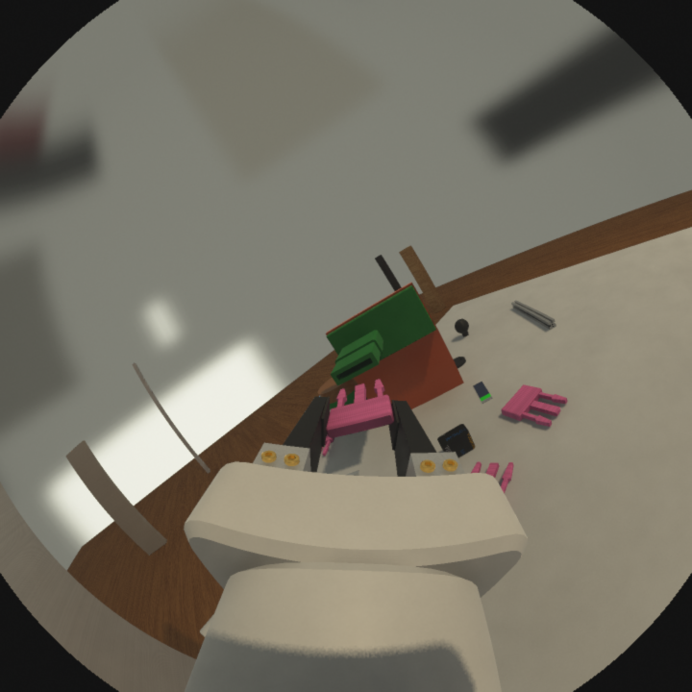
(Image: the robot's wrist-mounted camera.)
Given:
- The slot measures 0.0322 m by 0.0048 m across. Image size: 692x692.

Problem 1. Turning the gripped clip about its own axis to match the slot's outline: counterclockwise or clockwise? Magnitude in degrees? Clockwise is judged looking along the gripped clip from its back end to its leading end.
Counterclockwise, 14.4 degrees
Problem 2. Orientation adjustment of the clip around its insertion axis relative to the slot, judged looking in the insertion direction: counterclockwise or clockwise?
counterclockwise
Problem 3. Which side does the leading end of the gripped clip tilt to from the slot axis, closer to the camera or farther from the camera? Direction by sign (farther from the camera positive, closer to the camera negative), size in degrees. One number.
+2.8
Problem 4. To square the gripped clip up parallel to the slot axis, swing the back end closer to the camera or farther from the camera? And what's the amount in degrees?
Farther, 2.8 degrees
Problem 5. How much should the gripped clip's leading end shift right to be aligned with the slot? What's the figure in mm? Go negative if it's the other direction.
-8.2
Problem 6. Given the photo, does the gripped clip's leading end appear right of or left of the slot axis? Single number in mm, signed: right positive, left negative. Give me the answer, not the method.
+8.2
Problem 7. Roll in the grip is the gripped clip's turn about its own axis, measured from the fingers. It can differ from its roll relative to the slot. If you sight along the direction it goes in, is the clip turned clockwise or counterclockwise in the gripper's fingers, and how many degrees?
Counterclockwise, 19.7 degrees
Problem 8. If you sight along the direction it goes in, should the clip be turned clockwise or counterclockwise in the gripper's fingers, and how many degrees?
Clockwise, 19.7 degrees
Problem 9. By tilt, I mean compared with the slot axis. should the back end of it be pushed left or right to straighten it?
left
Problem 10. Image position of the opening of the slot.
(354, 369)
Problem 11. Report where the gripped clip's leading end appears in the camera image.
(360, 386)
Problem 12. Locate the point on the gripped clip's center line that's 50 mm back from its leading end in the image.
(359, 427)
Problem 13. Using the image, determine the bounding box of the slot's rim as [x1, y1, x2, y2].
[335, 357, 373, 380]
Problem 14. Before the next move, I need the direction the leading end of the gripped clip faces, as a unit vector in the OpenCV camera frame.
[0.06, -0.26, 0.96]
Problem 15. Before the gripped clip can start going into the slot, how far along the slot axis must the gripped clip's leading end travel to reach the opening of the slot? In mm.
29.2 mm
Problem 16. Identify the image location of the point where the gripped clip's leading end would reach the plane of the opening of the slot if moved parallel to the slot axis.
(364, 370)
